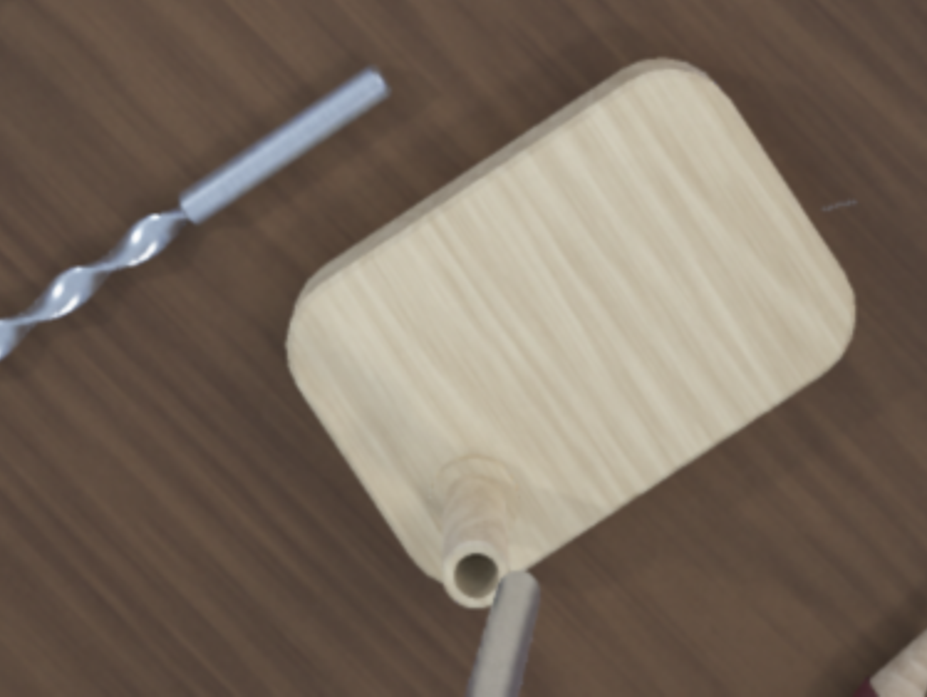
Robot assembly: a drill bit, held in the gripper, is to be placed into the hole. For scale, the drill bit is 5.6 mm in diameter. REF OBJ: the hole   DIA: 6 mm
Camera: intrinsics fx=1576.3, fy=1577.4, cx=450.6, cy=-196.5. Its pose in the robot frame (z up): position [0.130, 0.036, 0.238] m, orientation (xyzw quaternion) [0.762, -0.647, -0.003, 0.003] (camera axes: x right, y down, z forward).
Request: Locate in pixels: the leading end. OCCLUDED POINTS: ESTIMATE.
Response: x=519, y=591
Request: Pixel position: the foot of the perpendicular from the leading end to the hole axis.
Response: x=477, y=597
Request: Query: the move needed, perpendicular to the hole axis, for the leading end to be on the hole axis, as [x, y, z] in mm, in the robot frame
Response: [-1.6, 5.2, 0.0]
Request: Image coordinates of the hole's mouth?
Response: x=476, y=575
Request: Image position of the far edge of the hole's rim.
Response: x=477, y=598
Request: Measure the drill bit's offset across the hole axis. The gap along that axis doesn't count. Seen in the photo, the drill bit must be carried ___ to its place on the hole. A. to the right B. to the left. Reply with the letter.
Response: B
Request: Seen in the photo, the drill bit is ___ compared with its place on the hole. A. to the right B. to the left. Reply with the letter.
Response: A
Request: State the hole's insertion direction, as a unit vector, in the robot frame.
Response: [0.00, 0.00, -1.00]
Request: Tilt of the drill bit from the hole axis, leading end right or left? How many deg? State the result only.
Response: 8° right
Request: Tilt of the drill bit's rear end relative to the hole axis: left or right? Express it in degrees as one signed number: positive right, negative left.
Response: -8
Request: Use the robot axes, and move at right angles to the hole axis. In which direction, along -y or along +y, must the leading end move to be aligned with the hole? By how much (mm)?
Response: 5.2 mm +y
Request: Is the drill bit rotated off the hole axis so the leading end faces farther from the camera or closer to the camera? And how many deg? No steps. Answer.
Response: 6° farther
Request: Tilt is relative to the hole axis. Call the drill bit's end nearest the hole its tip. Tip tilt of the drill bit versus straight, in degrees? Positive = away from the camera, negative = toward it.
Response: +6°
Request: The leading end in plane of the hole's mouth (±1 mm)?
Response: No
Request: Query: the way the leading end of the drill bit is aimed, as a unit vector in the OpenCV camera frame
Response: [0.15, 0.09, 0.98]
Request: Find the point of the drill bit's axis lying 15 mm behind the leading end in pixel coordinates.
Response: x=505, y=643
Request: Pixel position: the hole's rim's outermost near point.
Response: x=475, y=553
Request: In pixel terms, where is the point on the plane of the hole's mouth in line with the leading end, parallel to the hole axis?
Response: x=517, y=570
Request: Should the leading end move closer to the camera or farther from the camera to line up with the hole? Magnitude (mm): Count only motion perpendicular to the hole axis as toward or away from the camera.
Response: 0.4 mm farther
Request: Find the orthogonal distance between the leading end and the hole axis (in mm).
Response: 5.4
